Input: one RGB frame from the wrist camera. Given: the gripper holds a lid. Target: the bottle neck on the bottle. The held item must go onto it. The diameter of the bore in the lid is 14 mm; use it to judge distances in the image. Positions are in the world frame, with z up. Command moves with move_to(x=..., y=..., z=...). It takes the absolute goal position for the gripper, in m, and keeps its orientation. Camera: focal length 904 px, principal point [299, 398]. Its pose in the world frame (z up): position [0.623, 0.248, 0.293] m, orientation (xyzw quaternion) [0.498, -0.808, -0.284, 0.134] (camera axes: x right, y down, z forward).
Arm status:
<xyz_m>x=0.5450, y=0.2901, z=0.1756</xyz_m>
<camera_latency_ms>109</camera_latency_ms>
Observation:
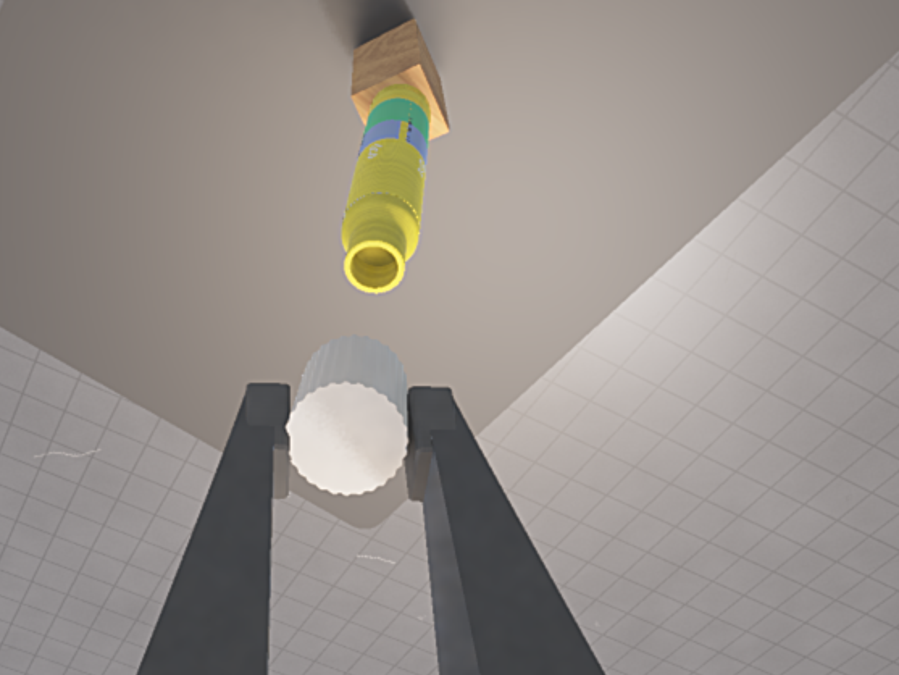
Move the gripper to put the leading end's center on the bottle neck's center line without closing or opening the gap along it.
move_to(x=0.5461, y=0.2894, z=0.1757)
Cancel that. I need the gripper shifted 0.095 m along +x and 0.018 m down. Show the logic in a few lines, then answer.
Now at x=0.5450, y=0.2901, z=0.1756
Move by x=0.0950, y=0.0000, z=-0.0180
x: 0.5450 + 0.0950 = 0.6400
y: 0.2901 + 0.0000 = 0.2901
z: 0.1756 - 0.0180 = 0.1576
Answer: move_to(x=0.6400, y=0.2901, z=0.1576)
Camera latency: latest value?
109 ms
